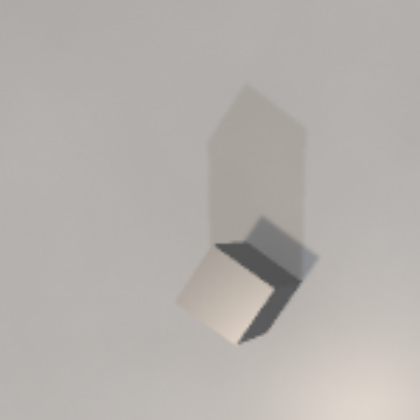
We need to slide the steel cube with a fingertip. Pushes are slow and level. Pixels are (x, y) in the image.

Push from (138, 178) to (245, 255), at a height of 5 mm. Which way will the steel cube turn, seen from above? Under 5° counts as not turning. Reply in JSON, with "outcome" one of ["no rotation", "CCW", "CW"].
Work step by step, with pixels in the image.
In the image, it goes mostly right.
The center of mass is at (241, 291). Projected to the push's height, it's at (249, 289).
The push's line passes above the center of mass.
Pushing right, above the center of mass, turns it clockwise.
Answer: {"outcome": "CW"}
